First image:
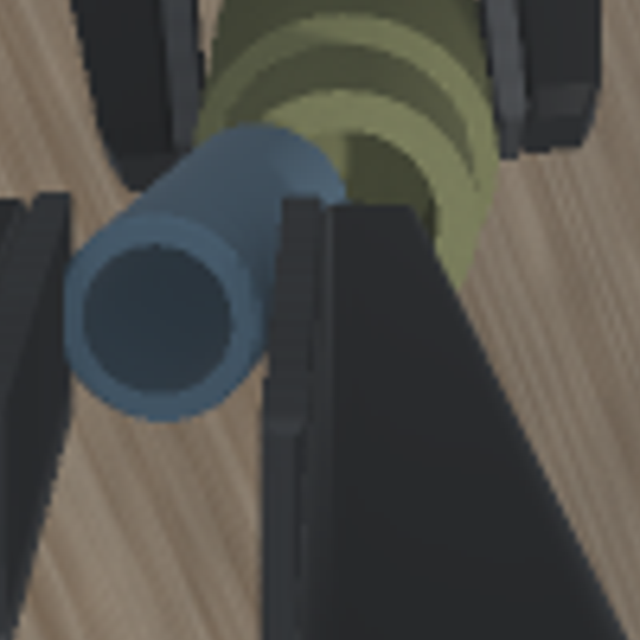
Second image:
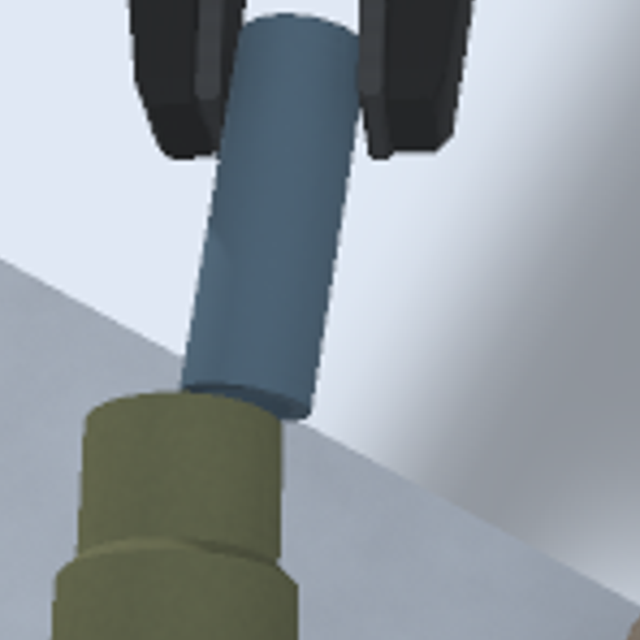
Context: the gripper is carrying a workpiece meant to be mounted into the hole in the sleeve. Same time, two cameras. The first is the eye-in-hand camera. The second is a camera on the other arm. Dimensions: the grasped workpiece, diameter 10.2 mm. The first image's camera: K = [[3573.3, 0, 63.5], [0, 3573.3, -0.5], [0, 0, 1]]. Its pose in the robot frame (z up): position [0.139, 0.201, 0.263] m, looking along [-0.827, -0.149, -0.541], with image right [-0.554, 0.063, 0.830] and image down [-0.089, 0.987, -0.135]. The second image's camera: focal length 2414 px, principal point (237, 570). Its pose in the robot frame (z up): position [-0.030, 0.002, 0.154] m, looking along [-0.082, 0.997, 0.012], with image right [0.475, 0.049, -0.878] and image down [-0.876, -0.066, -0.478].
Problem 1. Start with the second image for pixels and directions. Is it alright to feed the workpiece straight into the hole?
Not yet. Tilt the workpiece's tail end 6.9° left and 7.1° away from the camera, pivoting on its tip. Shift the workpiece 4.5 mm left and 1.6 mm away from the camera. Then push it straight in.
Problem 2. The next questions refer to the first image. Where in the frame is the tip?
(259, 213)
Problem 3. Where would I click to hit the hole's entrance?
(343, 221)
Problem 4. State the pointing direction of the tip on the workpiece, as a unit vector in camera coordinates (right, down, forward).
[0.22, -0.12, 0.97]
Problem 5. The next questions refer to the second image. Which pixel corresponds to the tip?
(245, 402)
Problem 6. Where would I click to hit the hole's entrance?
(184, 428)
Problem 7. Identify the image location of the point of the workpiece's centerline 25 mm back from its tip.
(296, 92)
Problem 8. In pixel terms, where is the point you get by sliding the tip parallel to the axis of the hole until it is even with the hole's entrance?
(244, 423)
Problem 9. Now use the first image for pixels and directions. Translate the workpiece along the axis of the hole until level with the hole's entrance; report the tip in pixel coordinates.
(259, 205)
